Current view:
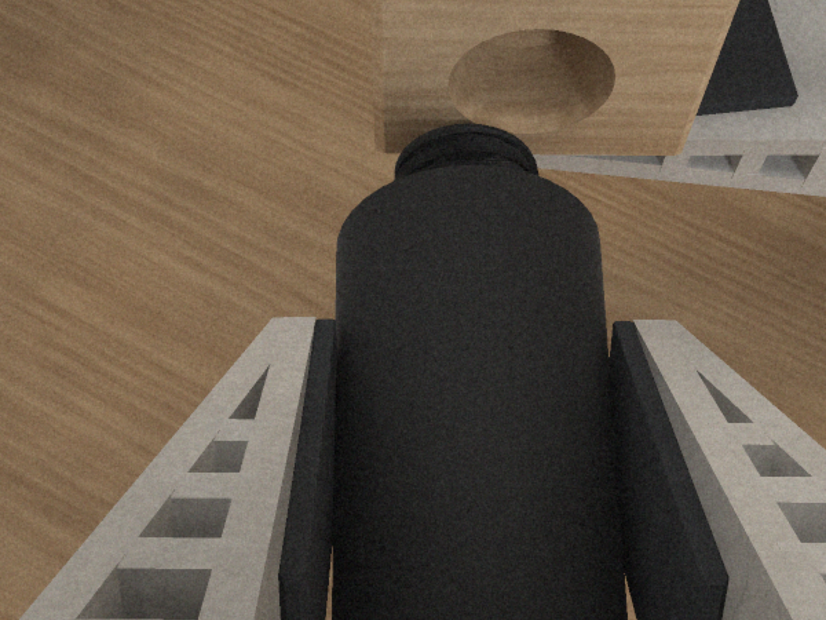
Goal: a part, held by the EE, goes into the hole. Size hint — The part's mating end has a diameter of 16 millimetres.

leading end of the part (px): [465, 170]
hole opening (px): [531, 84]
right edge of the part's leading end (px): [532, 166]
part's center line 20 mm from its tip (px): [469, 323]
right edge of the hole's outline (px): [615, 80]
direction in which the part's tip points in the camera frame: [0.01, -0.85, 0.53]
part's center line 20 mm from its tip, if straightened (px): [467, 337]
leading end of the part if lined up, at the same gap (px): [531, 98]
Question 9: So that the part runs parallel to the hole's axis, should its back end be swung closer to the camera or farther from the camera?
farther
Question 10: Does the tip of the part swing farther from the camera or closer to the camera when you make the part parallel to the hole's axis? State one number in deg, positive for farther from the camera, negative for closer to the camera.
-8
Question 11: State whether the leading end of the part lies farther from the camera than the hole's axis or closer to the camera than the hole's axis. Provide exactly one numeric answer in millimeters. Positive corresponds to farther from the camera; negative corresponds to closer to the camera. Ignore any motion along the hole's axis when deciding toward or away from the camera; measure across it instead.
12
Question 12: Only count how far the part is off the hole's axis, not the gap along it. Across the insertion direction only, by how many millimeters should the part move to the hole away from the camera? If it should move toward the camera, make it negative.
-12 mm
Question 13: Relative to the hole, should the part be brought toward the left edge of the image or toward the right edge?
It should be brought toward the right edge.
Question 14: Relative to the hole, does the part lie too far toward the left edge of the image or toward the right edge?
It lies too far toward the left edge.
